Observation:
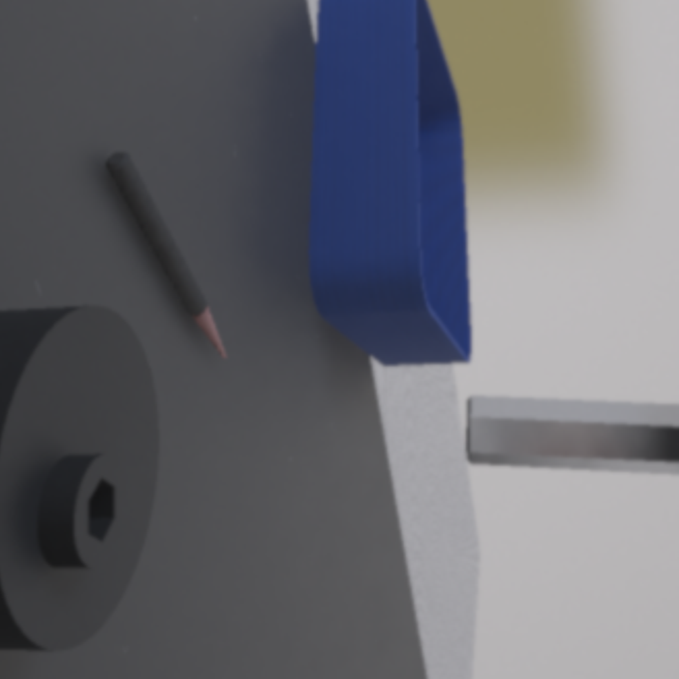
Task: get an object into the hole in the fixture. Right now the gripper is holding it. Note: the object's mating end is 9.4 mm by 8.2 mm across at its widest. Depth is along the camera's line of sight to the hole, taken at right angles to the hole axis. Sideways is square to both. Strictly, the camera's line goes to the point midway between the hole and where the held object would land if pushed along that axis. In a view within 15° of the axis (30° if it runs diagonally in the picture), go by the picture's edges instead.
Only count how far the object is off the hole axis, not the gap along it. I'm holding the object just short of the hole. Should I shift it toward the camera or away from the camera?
I should shift it away from the camera.
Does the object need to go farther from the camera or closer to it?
Farther from the camera, by 10.7 mm.
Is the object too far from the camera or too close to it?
Too close to the camera, by 10.7 mm.
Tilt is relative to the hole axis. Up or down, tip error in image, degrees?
Up 4°
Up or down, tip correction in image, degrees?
Down 4°
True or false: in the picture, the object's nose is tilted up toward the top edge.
True
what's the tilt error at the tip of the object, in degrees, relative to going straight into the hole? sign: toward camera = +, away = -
+6°
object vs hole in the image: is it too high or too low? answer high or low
high
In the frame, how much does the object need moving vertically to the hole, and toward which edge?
10.4 mm, toward the bottom edge
